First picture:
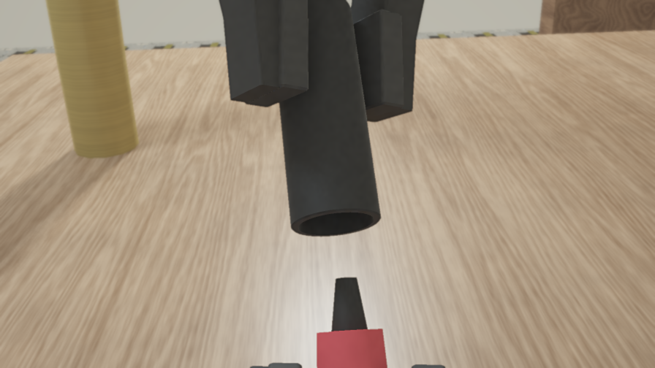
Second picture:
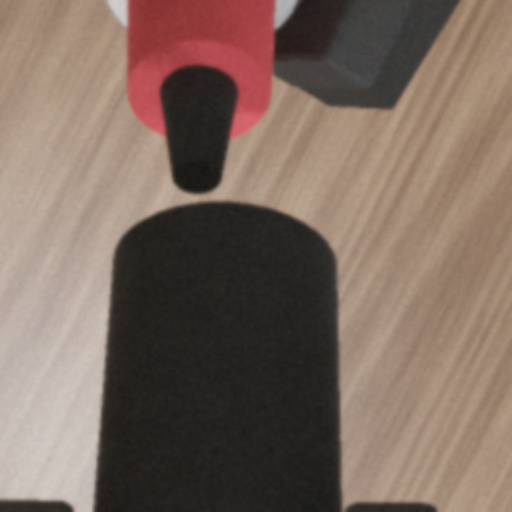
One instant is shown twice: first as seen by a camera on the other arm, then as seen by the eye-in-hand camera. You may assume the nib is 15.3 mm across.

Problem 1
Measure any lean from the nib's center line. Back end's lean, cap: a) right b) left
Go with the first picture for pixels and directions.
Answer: b

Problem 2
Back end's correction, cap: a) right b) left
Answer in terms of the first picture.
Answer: a

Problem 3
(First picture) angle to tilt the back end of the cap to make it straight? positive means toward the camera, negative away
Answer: +6°

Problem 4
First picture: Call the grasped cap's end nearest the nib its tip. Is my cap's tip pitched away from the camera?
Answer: No.

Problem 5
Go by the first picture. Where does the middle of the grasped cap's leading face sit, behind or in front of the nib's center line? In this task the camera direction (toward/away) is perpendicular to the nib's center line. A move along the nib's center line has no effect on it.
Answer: in front

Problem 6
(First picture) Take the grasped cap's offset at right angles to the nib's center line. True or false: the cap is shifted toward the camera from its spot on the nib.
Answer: True
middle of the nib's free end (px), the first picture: (346, 278)
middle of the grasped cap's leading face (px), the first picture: (336, 224)
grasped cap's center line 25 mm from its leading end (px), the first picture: (323, 117)
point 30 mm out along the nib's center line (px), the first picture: (337, 142)
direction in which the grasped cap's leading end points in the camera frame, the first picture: [0.11, 0.94, -0.34]
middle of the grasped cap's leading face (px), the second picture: (224, 264)
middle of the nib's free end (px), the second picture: (196, 177)
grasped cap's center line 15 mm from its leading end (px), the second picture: (219, 423)
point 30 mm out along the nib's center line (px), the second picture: (190, 461)
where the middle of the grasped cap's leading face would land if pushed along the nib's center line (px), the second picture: (225, 168)
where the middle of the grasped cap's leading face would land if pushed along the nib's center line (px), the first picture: (339, 277)
